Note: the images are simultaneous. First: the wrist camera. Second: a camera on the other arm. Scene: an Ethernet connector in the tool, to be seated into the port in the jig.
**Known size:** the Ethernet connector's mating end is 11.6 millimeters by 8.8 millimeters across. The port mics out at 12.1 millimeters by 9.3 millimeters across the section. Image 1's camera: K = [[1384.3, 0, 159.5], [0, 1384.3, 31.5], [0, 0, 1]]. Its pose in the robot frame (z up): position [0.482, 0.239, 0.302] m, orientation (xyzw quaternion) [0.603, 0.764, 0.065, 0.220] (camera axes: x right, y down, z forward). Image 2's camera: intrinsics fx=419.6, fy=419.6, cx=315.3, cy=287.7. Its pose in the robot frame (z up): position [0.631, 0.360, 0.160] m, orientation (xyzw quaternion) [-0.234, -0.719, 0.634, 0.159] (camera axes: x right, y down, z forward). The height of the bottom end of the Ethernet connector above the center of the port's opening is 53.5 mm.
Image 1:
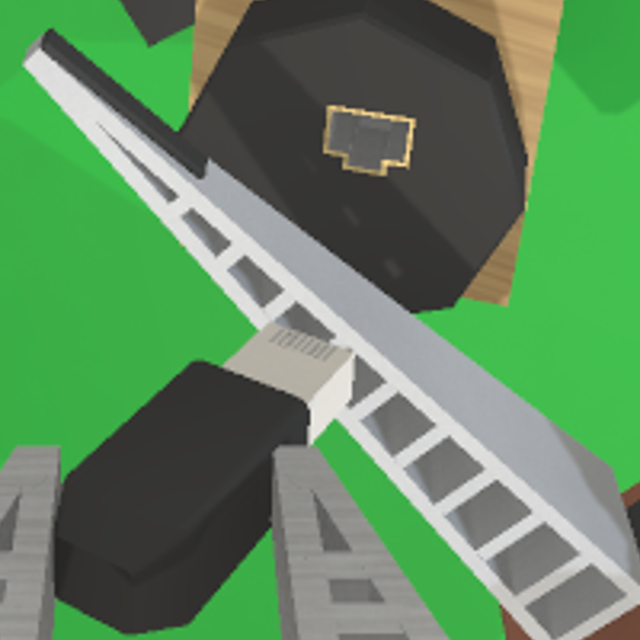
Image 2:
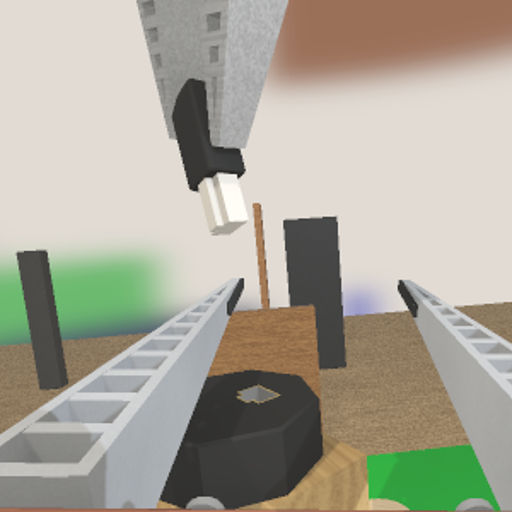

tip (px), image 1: [310, 358]
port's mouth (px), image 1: [368, 136]
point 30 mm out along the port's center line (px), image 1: [341, 231]
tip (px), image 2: [229, 228]
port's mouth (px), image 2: [258, 393]
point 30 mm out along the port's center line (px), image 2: [249, 303]
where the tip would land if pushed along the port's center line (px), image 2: [246, 398]
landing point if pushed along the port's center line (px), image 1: [365, 161]

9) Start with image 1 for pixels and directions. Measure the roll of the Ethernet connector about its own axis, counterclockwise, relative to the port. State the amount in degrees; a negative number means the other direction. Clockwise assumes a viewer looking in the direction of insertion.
3

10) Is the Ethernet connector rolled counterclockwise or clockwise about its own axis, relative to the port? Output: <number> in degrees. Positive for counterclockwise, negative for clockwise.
3

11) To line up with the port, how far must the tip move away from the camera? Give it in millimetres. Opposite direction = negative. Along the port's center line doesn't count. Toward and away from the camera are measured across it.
-4

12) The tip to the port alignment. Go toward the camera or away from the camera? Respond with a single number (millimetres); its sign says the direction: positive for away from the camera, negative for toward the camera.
-4

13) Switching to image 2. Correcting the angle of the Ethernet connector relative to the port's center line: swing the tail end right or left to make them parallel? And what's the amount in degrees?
right, 9°
